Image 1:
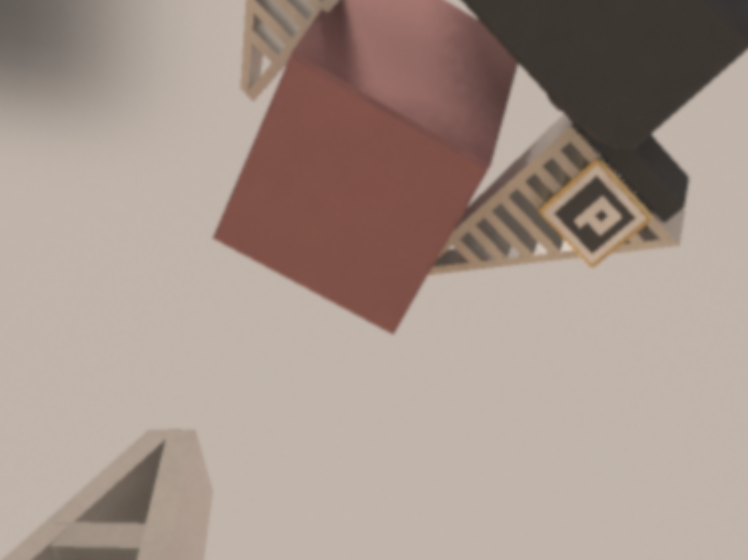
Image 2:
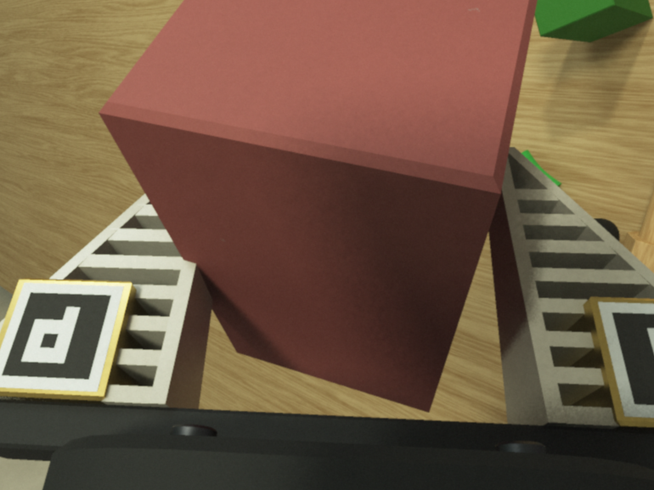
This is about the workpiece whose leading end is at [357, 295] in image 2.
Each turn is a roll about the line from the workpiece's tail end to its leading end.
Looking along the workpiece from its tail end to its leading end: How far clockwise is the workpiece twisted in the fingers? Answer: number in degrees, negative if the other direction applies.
16
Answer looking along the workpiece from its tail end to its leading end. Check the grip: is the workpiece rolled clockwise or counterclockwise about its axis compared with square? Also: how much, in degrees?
Clockwise, 16 degrees
